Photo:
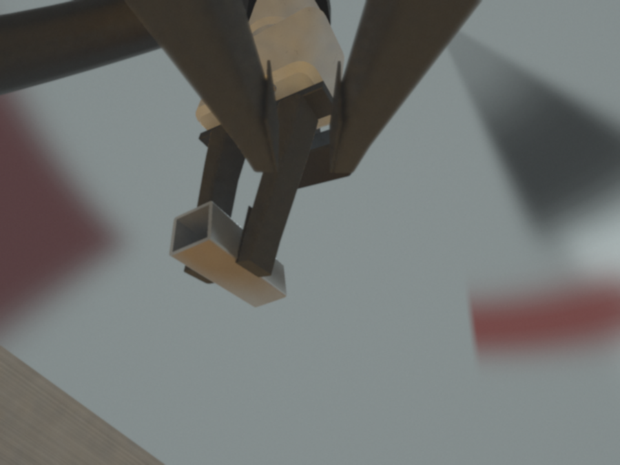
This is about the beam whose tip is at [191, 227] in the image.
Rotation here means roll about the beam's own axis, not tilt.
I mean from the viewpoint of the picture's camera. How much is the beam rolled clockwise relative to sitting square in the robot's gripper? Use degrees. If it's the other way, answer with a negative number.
-16

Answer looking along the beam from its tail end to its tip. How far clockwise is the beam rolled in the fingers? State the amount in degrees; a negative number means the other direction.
16

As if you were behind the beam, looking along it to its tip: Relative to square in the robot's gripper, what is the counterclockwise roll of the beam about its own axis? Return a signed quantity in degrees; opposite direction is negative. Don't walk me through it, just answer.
-16

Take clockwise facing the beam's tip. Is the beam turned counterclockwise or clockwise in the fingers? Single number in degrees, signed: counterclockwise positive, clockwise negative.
16
